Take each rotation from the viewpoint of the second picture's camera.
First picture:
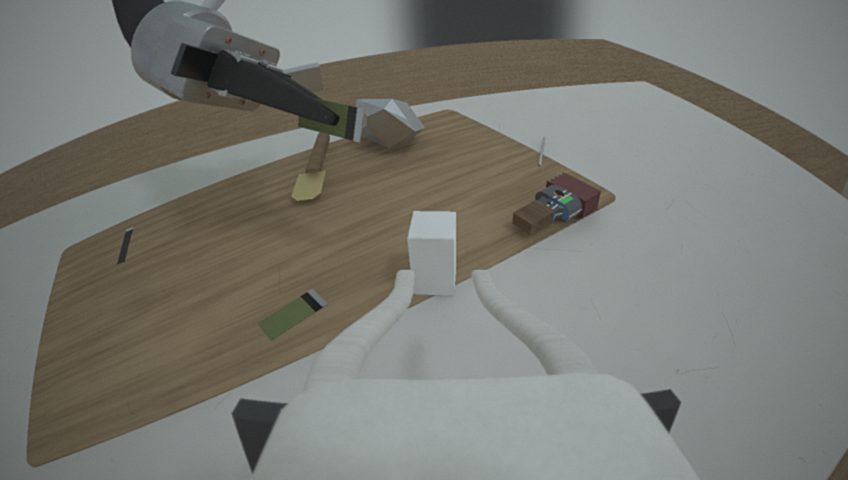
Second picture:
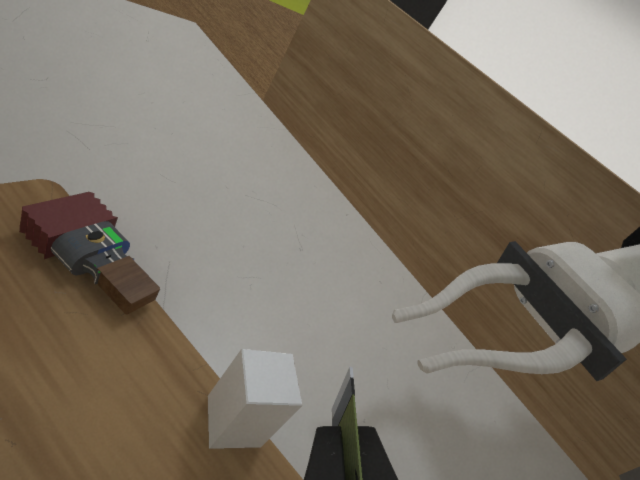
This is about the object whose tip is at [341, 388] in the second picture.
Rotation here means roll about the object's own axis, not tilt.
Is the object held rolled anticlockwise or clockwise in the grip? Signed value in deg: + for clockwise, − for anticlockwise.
15
